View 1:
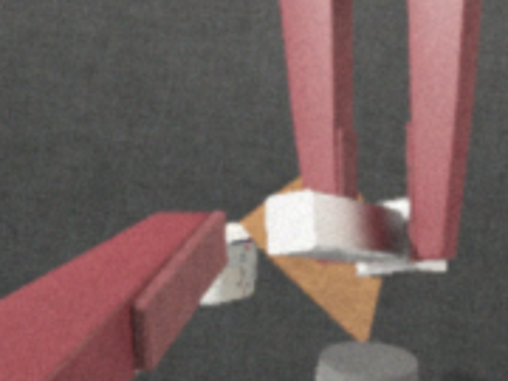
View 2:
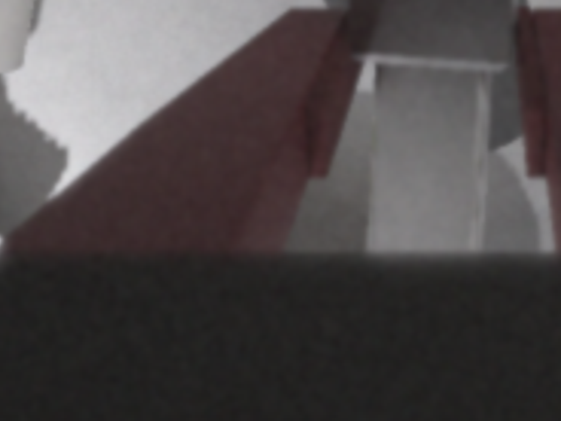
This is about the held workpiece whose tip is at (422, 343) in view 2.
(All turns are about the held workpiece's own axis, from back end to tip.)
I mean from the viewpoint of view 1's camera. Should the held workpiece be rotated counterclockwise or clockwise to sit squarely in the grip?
clockwise
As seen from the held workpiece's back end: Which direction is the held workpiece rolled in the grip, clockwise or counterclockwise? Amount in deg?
clockwise, 4 degrees
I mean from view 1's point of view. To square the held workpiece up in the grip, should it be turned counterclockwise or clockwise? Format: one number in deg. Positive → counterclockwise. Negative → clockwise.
-4
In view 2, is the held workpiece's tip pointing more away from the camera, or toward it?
away
